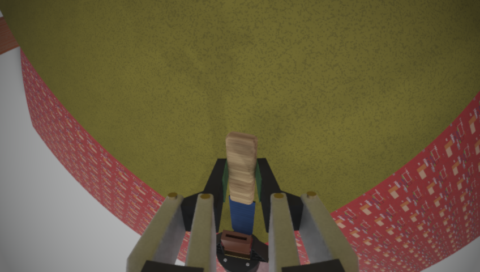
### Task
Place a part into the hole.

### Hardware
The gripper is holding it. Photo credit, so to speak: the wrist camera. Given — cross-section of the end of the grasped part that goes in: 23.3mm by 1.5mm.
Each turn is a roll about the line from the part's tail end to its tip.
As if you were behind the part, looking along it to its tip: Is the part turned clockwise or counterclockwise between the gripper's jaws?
Clockwise

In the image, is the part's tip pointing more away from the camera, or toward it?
Away

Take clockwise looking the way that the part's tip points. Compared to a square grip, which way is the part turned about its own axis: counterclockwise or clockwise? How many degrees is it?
Clockwise, 18 degrees

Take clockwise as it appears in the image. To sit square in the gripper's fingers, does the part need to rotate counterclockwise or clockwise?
Counterclockwise
